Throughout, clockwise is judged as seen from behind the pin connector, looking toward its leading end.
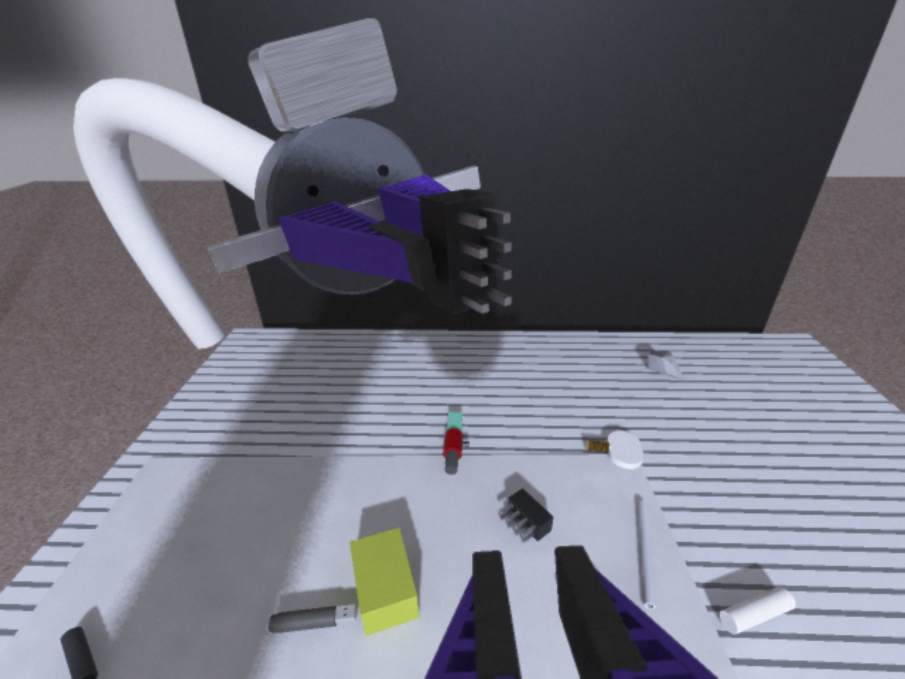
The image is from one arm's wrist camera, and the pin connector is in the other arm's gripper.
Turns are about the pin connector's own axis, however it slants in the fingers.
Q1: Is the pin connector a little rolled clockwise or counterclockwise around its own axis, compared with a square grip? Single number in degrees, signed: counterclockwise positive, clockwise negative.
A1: +7
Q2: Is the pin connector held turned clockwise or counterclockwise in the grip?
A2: Counterclockwise
